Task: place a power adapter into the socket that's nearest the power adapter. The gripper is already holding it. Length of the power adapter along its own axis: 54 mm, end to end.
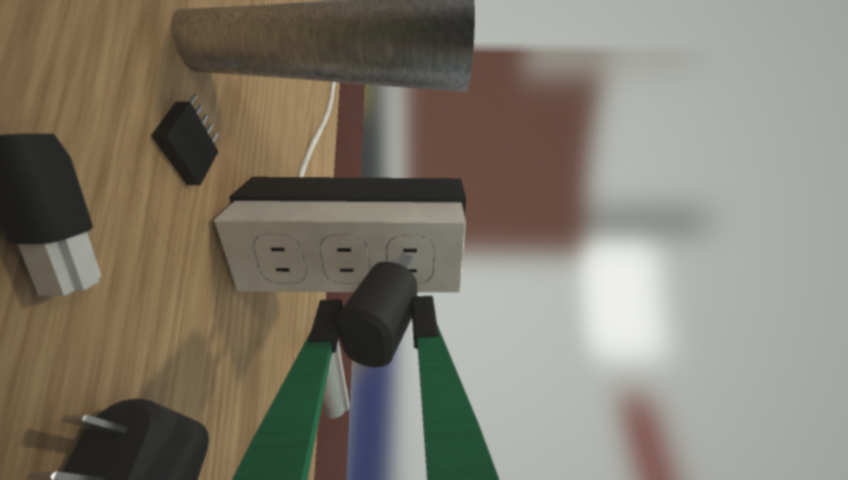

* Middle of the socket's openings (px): x=410, y=260
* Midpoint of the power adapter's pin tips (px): x=408, y=265
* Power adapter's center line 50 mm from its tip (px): x=366, y=336
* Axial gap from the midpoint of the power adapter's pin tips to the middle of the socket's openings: 3 mm
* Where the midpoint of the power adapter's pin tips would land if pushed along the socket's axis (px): x=408, y=262
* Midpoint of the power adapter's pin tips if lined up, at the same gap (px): x=410, y=263
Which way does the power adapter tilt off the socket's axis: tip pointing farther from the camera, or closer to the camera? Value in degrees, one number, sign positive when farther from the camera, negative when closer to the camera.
-3.2
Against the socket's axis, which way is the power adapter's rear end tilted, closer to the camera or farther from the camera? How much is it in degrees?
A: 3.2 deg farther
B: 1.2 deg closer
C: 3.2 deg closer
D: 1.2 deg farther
A
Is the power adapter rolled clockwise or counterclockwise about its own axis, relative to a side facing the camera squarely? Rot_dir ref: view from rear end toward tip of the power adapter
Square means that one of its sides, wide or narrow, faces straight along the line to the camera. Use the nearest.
Counterclockwise
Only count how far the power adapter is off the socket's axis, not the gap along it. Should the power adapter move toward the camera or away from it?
toward
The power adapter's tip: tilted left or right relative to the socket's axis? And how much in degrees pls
Right, 17.7 deg
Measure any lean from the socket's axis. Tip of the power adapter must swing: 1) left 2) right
1
